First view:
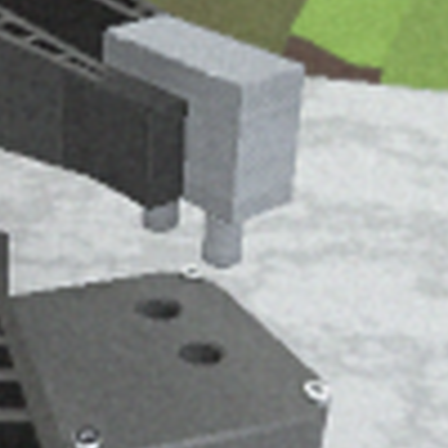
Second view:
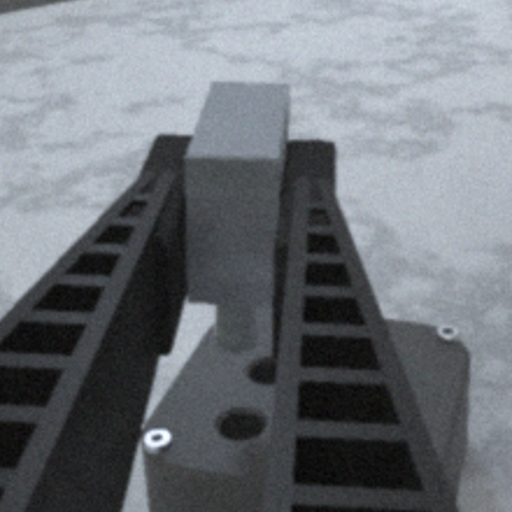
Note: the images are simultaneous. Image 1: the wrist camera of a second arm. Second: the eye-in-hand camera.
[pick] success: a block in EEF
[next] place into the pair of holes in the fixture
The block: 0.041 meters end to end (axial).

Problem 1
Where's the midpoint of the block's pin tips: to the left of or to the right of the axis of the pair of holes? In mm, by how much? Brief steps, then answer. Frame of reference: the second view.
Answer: Tip at [240, 318], pair of holes at [255, 395]
Gap along the axis ≈ 18.6 mm
Pushed straight in, it lands at [246, 400]
Its miss has a component of 10.2 px to the left
Scale that way ≈ 5.1 px/mm
Offset = 10.2 / 5.1 = 2.0 mm
Answer: Left, 2.0 mm

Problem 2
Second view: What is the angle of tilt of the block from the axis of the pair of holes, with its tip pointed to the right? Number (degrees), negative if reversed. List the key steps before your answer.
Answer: Tip at [240, 318]
30 mm back along its center line: [242, 172]
If it were straight, that would be at [231, 172]
The difference has a component of 10.3 px to the right
At about 5.63 px/mm, that's 10.3 / 5.63 = 1.8 mm
Its top leans asin(1.8 / 30) = 3° that way, so its tip points to the left
Answer: -3

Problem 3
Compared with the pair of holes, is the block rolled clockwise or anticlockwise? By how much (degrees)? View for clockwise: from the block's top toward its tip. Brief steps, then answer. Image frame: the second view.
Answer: Across its tip, its midline runs from [221, 317] to [259, 318]
Matched to the pair of holes, that would run from [222, 314] to [259, 321]
So it's rolled about 14° anticlockwise
Answer: Anticlockwise, 14 deg

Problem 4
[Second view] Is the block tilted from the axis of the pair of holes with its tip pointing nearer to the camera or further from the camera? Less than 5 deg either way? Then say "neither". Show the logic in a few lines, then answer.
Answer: If it were straight, the block would be seen about 59° from end-on
It's seen about 58° from end-on
Its top leans 59 - 58 = 1° nearer to the camera, so its tip points further from the camera
Answer: neither

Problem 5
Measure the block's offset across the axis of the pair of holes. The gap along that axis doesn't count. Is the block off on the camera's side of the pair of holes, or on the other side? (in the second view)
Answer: the camera's side

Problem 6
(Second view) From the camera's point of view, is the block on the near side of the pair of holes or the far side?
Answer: The near side.

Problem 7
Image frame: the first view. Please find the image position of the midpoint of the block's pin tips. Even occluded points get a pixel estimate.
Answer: [189, 242]

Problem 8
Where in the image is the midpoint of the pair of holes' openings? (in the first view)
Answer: [178, 328]

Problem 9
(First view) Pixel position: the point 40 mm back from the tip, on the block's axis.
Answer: [200, 51]

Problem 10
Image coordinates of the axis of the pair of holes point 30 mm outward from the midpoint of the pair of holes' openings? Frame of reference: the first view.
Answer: [193, 195]

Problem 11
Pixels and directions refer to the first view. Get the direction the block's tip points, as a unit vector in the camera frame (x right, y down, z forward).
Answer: [0.05, 0.88, 0.47]

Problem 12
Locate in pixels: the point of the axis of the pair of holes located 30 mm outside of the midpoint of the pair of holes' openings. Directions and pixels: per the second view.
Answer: [248, 260]

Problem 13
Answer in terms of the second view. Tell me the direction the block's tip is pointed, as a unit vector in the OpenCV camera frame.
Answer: [-0.02, 0.93, 0.38]

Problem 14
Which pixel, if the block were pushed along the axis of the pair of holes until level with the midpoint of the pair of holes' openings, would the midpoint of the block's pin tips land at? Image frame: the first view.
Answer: [180, 323]

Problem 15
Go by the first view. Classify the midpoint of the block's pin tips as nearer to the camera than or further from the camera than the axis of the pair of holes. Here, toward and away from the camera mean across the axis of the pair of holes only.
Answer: Further

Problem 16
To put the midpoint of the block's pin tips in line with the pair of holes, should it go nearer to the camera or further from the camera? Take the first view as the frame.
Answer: Nearer
